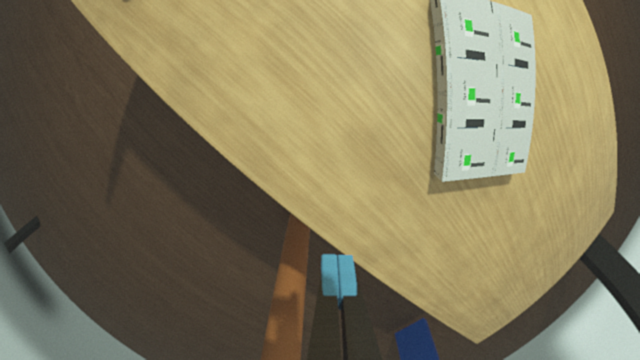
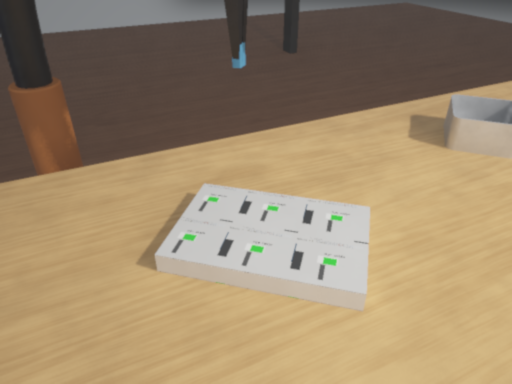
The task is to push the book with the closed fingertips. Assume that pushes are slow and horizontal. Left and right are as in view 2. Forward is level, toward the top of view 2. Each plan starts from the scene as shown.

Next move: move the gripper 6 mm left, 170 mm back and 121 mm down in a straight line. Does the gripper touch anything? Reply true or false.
true

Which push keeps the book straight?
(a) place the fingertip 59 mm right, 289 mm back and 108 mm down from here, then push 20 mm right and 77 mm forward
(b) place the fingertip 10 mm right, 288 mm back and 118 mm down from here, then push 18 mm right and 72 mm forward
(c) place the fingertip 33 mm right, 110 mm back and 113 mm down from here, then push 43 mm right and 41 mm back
(b)

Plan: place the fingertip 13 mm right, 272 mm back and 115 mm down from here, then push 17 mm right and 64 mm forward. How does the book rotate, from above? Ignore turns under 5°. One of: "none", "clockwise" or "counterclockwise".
none

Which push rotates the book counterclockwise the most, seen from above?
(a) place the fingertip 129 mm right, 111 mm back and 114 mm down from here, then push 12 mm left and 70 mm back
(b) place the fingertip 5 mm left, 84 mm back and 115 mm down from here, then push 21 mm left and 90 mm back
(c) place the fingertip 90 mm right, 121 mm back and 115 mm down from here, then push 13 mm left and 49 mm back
(b)

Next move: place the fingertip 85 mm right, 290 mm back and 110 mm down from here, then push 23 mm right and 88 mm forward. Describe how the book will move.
It slides, and turns counterclockwise by about 30° (seen from above).

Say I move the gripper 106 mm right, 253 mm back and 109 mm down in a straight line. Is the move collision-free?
No

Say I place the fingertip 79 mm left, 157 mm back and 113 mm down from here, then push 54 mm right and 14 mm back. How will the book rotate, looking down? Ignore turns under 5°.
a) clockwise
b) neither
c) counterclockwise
b

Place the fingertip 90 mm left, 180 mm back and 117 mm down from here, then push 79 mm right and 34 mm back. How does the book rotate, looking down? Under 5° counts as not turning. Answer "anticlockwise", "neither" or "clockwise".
anticlockwise

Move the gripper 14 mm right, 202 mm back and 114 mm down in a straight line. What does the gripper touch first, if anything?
The book

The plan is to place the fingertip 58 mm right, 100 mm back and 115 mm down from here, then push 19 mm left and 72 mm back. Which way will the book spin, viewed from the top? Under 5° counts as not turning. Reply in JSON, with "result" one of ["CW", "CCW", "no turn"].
{"result": "no turn"}
